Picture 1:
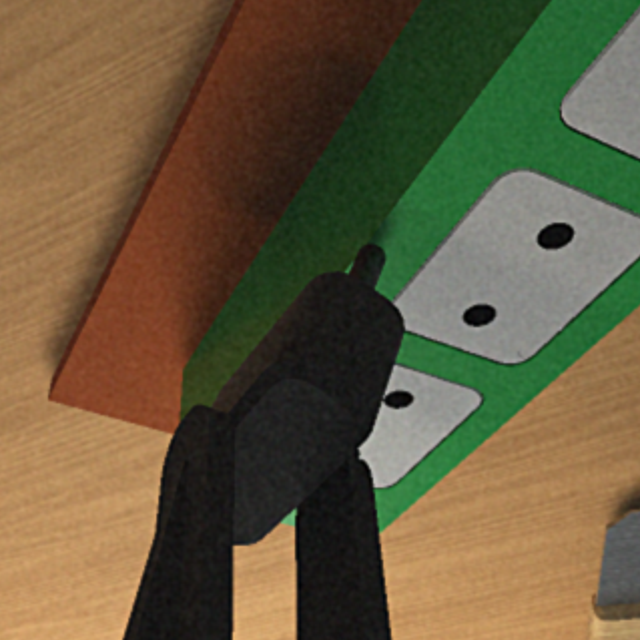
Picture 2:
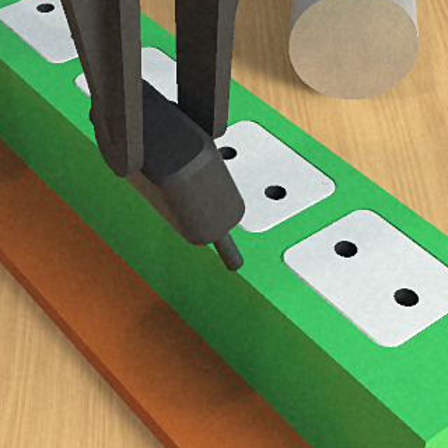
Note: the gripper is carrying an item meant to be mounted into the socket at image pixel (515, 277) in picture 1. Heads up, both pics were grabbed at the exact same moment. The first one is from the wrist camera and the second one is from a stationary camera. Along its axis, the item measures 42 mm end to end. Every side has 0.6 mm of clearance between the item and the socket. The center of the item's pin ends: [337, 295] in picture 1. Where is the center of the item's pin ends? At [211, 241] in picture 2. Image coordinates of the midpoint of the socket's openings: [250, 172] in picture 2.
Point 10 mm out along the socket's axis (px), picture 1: [526, 325]
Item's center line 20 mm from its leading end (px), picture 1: [305, 368]
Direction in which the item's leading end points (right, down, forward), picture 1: [0.29, -0.59, 0.75]
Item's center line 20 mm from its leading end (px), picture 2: [182, 189]
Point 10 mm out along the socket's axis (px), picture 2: [252, 141]
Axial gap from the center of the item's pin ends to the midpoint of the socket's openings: 1.3 mm
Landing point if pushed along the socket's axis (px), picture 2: [211, 244]
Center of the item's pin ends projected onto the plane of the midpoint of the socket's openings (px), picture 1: [337, 289]

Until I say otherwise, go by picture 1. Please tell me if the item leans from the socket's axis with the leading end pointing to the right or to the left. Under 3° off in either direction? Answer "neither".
Right

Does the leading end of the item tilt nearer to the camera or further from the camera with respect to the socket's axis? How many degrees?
17° further

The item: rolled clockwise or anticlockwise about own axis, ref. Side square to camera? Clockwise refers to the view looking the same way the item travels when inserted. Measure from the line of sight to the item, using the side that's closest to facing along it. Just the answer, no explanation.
Clockwise

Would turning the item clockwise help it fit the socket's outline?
No.

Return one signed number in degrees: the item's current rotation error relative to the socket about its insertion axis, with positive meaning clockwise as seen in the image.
4

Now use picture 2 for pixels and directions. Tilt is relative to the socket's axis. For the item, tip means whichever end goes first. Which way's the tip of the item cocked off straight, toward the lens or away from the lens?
Away

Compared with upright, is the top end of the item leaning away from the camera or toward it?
toward

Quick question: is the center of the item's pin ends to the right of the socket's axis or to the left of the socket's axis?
Left

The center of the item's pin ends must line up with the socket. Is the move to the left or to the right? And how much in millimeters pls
8.6 mm right
